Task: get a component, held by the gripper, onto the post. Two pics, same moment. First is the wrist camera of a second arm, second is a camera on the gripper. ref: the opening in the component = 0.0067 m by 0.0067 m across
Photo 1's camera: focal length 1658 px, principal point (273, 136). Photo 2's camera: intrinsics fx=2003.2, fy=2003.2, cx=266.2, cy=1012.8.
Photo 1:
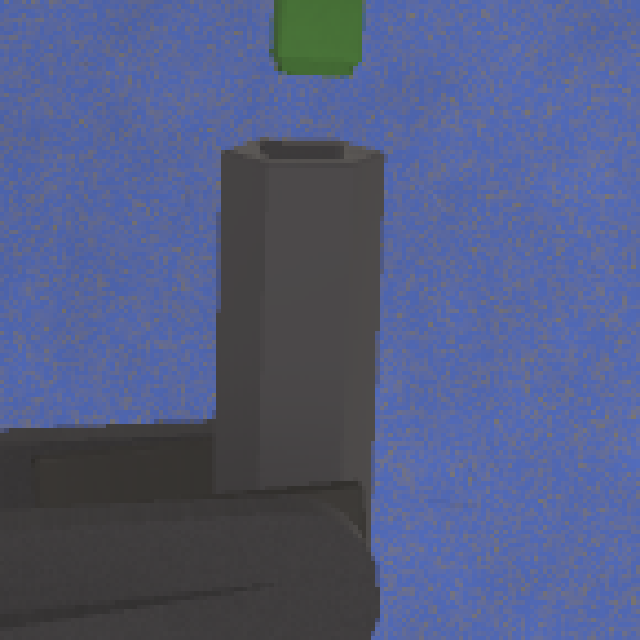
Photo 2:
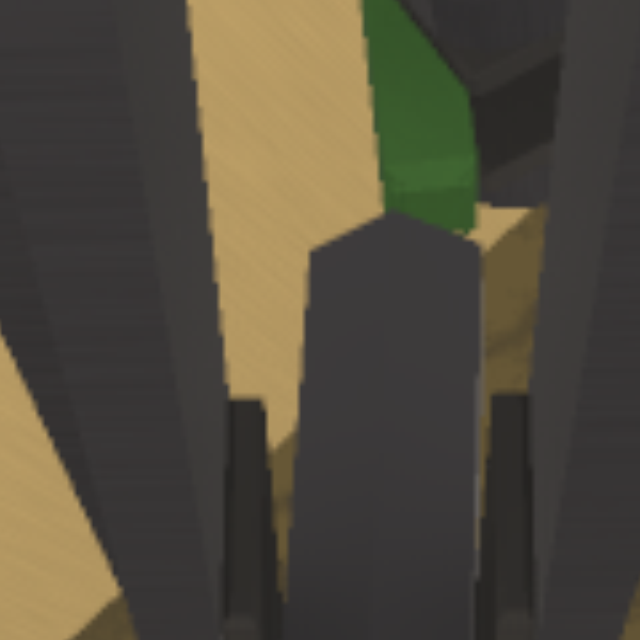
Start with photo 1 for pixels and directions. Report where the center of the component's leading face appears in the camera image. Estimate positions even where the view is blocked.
(303, 150)
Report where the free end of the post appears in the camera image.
(313, 75)
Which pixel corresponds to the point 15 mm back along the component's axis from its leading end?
(297, 334)
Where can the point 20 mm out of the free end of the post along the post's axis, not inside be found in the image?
(296, 333)
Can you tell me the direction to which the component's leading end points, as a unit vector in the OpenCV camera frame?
[0.03, -0.98, -0.17]
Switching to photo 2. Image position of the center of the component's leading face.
(398, 280)
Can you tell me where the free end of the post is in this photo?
(432, 212)
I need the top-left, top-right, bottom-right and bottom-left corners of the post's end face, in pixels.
(393, 185), (471, 176), (471, 238), (395, 246)
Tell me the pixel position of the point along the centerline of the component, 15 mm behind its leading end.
(389, 462)
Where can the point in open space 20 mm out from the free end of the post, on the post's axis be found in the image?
(461, 437)
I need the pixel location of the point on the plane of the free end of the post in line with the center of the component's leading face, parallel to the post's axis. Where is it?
(391, 216)
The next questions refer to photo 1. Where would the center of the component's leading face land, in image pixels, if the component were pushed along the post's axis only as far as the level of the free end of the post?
(308, 74)
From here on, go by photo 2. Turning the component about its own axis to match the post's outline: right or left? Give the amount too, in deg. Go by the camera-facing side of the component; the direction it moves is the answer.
1 deg right
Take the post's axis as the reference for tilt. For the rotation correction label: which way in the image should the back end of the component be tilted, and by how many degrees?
Right, 7°
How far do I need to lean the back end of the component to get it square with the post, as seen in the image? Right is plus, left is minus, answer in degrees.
7°
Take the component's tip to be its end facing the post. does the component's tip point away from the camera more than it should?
no
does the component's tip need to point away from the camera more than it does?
yes
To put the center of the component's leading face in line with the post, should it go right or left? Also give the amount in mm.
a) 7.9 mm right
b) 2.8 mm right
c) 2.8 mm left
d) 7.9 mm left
b
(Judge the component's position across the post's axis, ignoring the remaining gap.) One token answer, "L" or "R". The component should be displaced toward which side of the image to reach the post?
R
